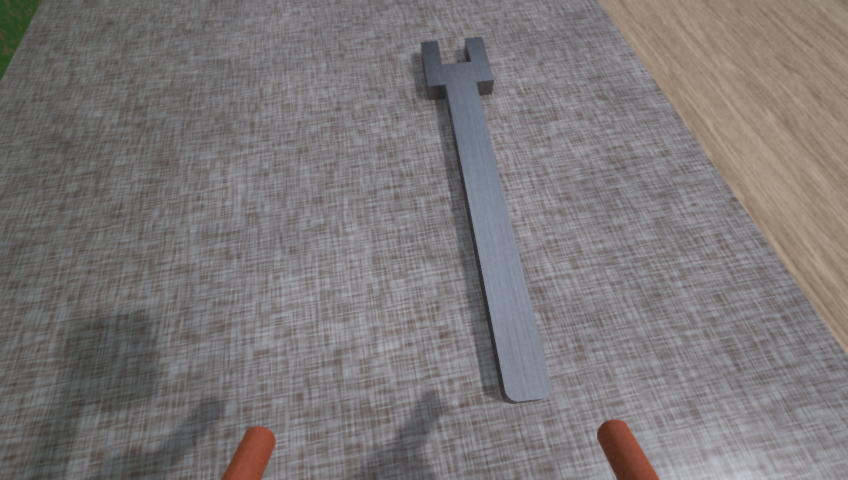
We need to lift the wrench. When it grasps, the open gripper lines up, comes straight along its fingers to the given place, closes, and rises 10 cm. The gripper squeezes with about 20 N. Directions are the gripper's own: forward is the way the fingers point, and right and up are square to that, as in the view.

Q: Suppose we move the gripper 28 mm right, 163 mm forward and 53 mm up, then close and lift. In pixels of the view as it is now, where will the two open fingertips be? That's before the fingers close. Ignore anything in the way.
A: (397, 160) and (546, 156)

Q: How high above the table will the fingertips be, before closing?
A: 11 mm

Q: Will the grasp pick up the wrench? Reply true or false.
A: true

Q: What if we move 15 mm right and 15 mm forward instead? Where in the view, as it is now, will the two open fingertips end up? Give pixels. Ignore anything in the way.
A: (335, 398) and (622, 393)

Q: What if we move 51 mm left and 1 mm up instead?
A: (107, 437) and (424, 431)

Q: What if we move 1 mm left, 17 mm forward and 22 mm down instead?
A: (299, 443) and (564, 438)

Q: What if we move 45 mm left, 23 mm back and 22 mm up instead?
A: (24, 458) and (450, 450)

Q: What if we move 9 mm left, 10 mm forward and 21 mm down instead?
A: (271, 457) and (549, 452)

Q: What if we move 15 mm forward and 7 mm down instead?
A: (295, 415) and (575, 410)

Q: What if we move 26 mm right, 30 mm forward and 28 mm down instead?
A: (379, 425) and (620, 420)
